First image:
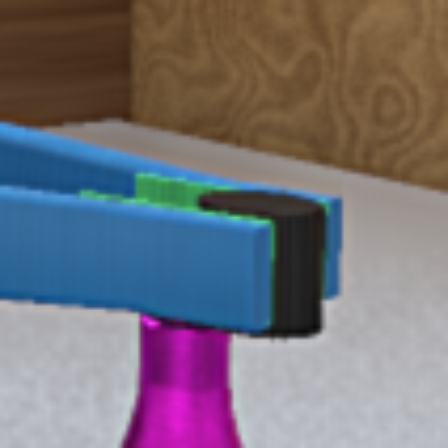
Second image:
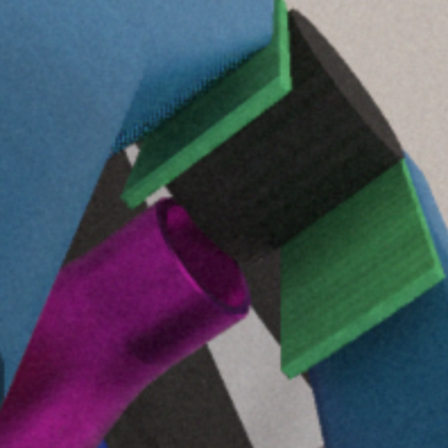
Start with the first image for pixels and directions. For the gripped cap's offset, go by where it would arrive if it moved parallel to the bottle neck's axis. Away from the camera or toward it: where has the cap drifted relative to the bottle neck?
Toward it
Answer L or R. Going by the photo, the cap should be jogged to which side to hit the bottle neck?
L
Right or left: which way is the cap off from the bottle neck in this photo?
It's off to the right.
